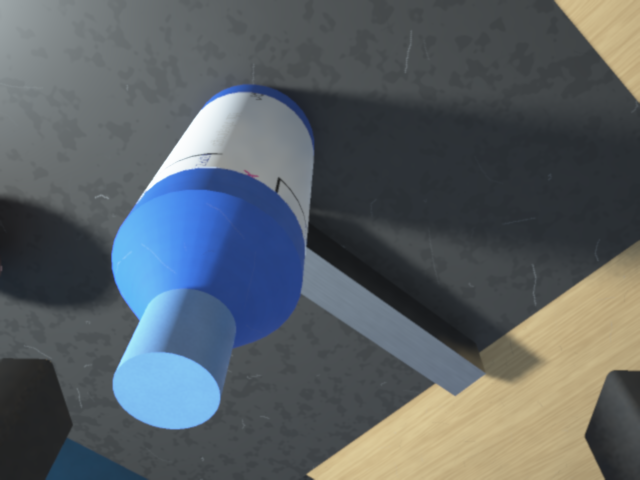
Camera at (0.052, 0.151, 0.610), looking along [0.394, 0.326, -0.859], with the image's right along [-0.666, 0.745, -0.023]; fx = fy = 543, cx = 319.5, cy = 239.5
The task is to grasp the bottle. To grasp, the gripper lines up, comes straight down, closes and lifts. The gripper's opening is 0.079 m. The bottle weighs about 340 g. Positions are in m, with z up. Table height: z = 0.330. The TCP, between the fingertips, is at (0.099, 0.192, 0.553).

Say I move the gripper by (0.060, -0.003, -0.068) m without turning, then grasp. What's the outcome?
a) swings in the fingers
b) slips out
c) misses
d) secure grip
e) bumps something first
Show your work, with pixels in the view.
Open fingertips: (57, 322) and (319, 326)
Their height above the table: 0.154 m
Way in: clear.
The fingers overlap it by 0.025 m from their tips.
Width at the pads: 0.027 m
Once gripped, the pads press on it head-on.
Weight: about 340 g
Center of mass: (232, 206), 0.002 m horizontally from the middle of where it's gripped
The pads can hold that.
Answer: d

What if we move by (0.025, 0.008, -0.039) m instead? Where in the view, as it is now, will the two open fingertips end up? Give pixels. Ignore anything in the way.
(114, 339) and (451, 346)
